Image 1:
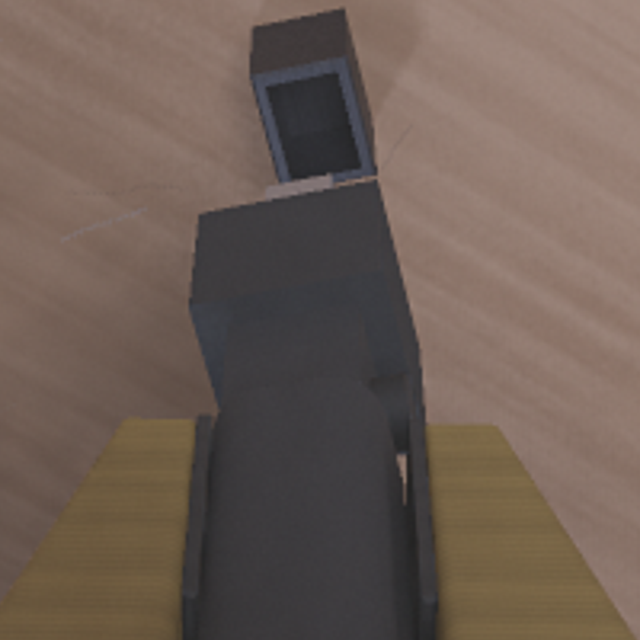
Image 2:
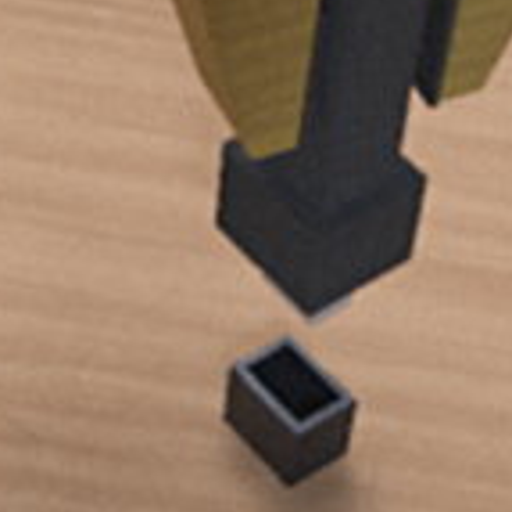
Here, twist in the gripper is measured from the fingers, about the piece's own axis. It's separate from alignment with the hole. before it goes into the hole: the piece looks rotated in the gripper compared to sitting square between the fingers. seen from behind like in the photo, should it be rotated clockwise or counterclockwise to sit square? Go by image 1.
clockwise
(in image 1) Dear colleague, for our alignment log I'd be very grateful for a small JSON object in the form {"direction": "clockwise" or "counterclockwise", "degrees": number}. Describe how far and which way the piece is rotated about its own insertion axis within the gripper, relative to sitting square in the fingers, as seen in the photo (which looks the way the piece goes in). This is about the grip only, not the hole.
{"direction": "counterclockwise", "degrees": 13}
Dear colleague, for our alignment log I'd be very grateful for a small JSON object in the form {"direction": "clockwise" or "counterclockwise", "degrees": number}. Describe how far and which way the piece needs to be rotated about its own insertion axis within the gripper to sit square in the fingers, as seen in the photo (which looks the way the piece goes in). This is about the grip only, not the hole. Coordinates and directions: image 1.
{"direction": "clockwise", "degrees": 13}
